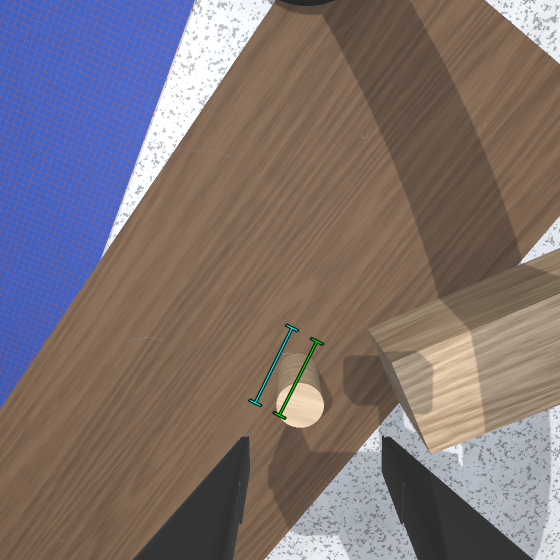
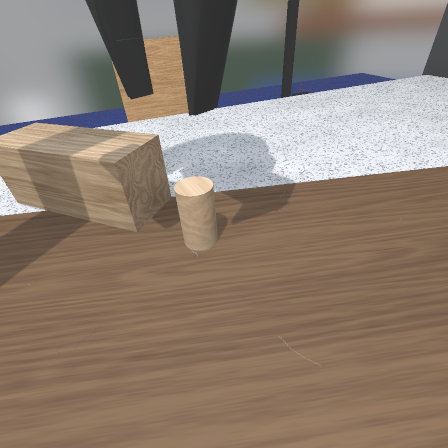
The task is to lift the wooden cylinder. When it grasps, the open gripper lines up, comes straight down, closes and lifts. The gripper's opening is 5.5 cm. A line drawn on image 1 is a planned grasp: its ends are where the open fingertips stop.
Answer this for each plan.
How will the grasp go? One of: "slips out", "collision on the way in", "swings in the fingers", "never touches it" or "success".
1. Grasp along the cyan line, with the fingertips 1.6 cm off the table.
slips out
